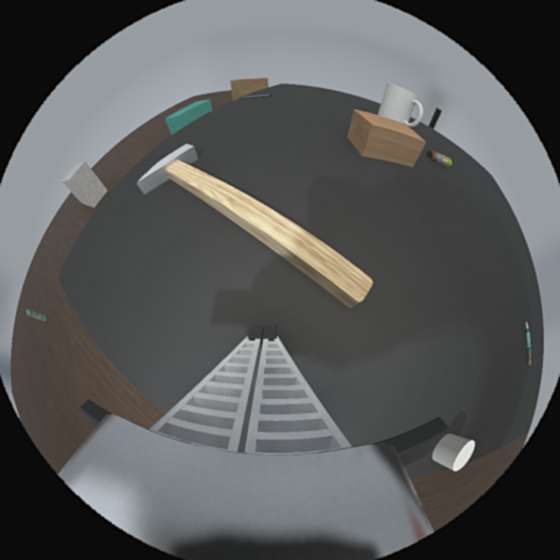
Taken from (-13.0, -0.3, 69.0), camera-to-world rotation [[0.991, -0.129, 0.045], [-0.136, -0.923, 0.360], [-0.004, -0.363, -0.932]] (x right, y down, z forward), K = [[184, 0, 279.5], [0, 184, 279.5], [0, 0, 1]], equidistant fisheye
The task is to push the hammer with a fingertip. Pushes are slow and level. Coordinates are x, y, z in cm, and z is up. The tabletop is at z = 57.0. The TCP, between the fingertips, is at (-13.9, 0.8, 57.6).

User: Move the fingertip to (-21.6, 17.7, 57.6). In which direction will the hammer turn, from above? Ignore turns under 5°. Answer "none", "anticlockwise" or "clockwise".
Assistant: anticlockwise

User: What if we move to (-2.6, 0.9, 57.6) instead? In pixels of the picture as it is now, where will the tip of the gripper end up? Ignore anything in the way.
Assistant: (411, 302)

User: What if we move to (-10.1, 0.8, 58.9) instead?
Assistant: (328, 320)
